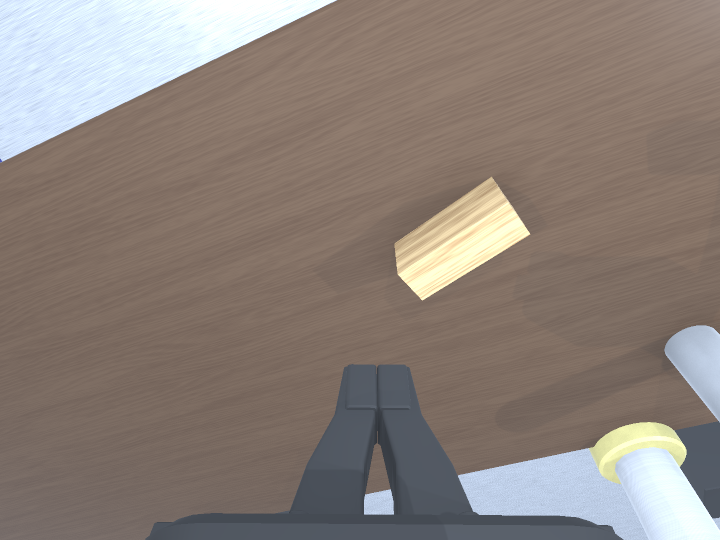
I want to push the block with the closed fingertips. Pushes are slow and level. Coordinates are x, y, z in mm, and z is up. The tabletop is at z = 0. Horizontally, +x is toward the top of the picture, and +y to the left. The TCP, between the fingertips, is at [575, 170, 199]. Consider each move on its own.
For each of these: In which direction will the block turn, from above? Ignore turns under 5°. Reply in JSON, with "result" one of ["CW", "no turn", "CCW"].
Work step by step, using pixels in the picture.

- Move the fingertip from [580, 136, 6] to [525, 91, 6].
Center of mass: [456, 239]
Path: [419, 163] to [472, 233]
Looking along the push, its line passes 10 mm left of the center of mass.
Pushing on the left turns it clockwise.
Answer: {"result": "CW"}

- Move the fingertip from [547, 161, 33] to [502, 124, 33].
Center of mass: [456, 239]
Path: [383, 224] to [431, 277]
Looking along the push, its line passes 30 mm right of the center of mass.
Pushing on the right turns it counterclockwise.
Answer: {"result": "CCW"}

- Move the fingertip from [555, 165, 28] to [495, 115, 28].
Center of mass: [456, 239]
Path: [377, 210] to [441, 282]
Looking along the push, its line passes 28 mm right of the center of mass.
Pushing on the right turns it counterclockwise.
Answer: {"result": "CCW"}

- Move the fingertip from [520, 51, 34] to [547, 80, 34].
Center of mass: [456, 239]
Path: [535, 259] to [501, 225]
Looking along the push, its line passes 31 mm right of the center of mass.
Pushing on the right turns it counterclockwise.
Answer: {"result": "CCW"}

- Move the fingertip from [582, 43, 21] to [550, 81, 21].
Center of mass: [456, 239]
Path: [562, 169] to [495, 212]
The line of the push goes through the center of mass.
That leaves almost no lever to turn it.
Answer: {"result": "no turn"}
